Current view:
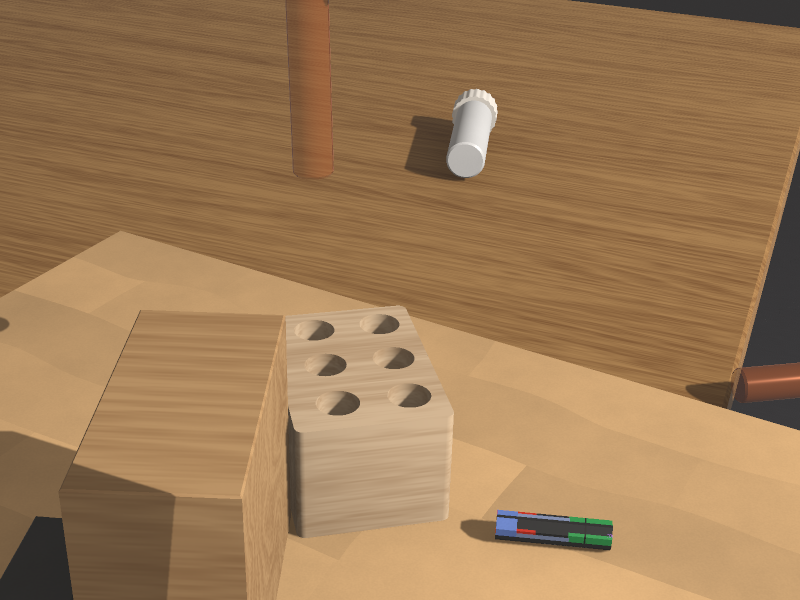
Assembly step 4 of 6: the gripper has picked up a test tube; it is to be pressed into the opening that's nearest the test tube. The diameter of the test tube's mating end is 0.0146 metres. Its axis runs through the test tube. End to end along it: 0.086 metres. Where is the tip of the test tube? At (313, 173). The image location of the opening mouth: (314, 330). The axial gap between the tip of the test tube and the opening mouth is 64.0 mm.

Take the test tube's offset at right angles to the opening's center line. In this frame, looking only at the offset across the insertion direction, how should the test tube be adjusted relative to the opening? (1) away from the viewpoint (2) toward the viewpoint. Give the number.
2
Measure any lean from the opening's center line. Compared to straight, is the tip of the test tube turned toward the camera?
Yes
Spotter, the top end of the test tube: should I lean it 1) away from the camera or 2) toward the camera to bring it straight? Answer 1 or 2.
2
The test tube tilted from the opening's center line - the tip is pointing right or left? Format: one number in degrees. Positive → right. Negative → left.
+1
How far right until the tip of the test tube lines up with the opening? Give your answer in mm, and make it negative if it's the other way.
-0.5
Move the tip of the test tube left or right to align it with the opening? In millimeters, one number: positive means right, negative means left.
-0.5
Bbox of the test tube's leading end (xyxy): [295, 167, 331, 179]
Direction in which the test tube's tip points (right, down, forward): [0.00, 0.91, 0.42]
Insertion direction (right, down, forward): [-0.02, 0.88, 0.48]
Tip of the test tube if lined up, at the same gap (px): (312, 175)
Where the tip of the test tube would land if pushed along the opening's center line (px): (315, 328)
